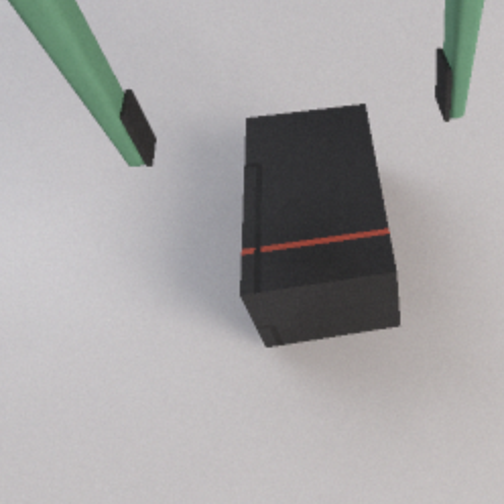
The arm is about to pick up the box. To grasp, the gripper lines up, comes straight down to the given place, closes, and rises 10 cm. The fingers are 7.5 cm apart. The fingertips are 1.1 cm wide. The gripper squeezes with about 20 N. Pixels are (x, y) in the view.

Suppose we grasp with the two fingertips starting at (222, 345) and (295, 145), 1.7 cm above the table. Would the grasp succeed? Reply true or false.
false
